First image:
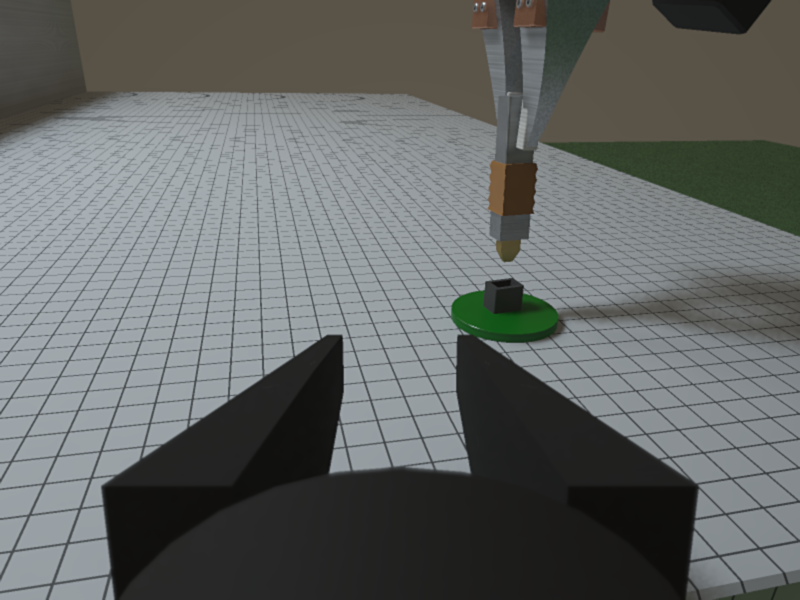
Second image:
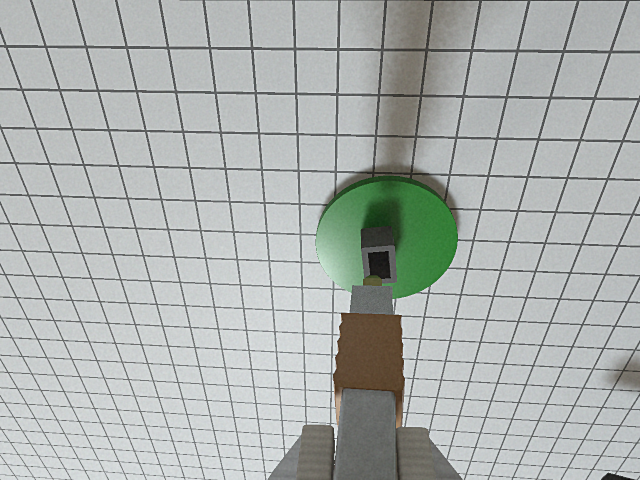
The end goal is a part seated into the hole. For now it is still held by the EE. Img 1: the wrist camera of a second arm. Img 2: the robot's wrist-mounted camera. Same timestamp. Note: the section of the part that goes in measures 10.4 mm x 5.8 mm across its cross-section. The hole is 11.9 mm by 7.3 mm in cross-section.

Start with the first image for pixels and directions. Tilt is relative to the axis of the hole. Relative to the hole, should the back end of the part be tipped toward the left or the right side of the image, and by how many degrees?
Toward the right side, 2 degrees

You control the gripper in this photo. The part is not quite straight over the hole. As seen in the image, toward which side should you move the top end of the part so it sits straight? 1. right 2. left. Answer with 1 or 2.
1

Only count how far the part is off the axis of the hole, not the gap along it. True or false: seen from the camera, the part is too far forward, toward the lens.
False

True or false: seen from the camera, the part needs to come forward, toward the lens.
True

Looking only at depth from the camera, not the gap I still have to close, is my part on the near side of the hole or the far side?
It's on the far side.

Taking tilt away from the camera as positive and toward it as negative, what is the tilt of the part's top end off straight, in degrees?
+3°

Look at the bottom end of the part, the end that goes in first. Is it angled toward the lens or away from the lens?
toward
